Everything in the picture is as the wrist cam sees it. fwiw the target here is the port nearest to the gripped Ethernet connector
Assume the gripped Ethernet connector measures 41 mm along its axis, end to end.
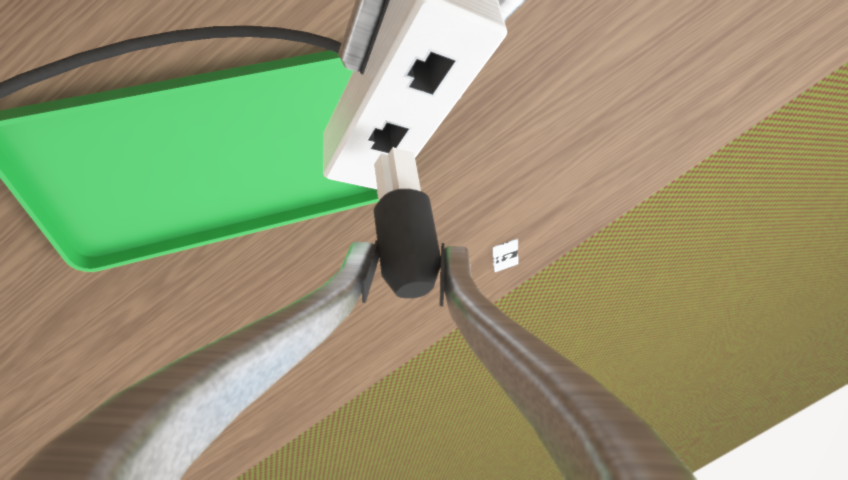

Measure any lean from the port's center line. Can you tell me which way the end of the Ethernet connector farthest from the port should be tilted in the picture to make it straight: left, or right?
Left
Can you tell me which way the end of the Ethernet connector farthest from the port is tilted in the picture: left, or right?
Right
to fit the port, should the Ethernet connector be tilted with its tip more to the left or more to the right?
right
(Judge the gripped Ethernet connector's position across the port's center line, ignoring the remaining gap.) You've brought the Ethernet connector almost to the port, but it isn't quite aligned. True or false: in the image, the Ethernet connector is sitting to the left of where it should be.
False
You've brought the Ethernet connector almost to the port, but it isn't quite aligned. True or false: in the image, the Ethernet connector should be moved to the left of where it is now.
True
